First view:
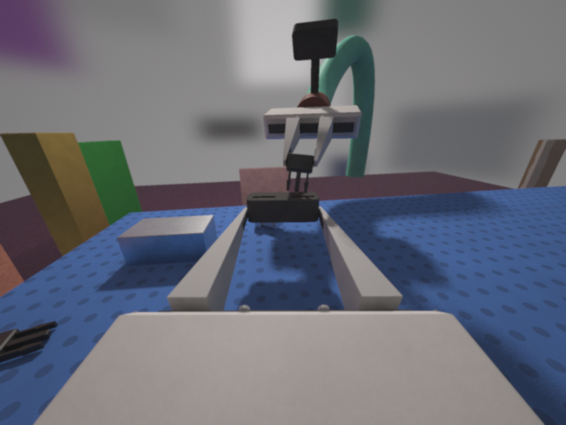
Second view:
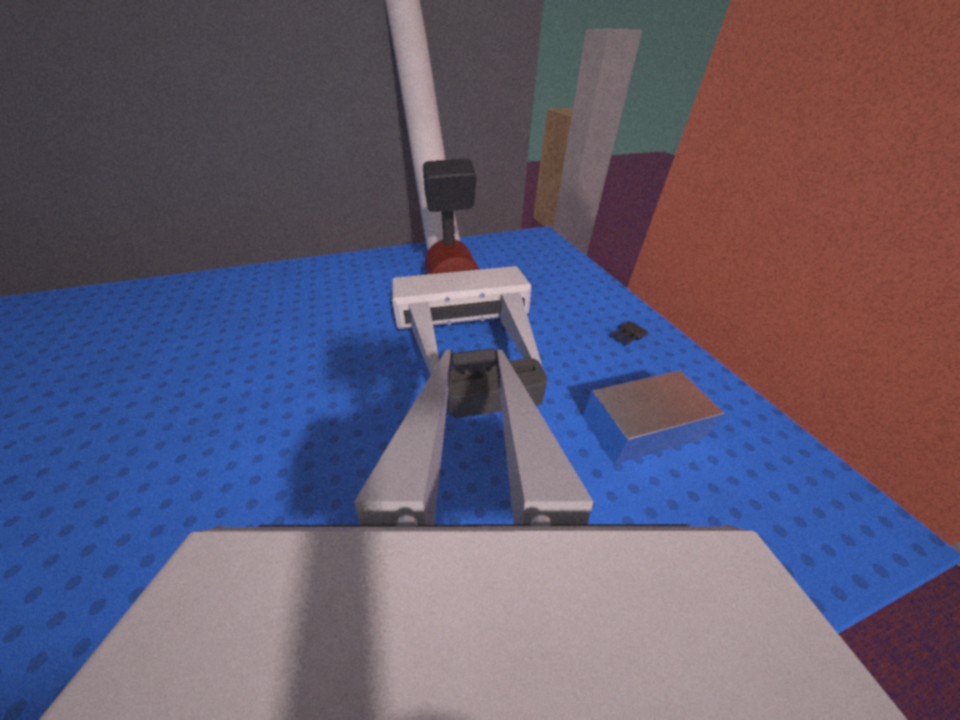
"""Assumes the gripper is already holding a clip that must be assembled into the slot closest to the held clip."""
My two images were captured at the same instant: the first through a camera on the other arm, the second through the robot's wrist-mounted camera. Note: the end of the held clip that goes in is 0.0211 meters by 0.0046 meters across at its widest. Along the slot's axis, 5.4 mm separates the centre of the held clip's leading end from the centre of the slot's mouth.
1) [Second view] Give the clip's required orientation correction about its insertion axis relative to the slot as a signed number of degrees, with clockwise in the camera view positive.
-5°
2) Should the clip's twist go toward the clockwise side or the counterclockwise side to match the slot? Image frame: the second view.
counterclockwise
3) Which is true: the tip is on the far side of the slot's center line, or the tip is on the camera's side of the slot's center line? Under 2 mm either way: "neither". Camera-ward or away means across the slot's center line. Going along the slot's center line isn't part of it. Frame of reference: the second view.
neither
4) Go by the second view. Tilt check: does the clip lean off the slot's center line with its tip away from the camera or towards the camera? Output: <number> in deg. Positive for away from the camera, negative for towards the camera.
+34
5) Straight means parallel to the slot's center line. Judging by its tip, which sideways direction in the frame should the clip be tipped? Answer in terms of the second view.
Left
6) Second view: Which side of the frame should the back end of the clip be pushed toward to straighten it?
Right
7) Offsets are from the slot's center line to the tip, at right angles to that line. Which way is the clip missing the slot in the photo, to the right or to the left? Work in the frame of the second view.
It's missing it to the right.
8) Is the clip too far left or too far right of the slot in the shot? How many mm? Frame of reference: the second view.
Right, 6 mm
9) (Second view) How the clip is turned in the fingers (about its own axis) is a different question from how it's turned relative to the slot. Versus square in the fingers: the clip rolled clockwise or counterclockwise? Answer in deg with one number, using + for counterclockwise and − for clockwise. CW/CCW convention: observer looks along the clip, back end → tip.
+6
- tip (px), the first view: (296, 191)
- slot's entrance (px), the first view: (302, 196)
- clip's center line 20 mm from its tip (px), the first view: (299, 171)
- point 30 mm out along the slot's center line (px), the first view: (303, 164)
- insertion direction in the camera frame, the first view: [0.01, 0.93, 0.38]
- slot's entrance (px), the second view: (467, 376)
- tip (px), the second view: (475, 369)
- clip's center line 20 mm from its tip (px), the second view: (474, 362)
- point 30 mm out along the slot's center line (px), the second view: (466, 342)
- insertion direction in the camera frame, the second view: [0.00, 0.73, 0.69]
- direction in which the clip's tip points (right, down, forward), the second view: [0.04, 0.23, 0.97]
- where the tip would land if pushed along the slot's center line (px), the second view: (475, 375)
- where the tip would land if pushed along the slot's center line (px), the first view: (296, 196)
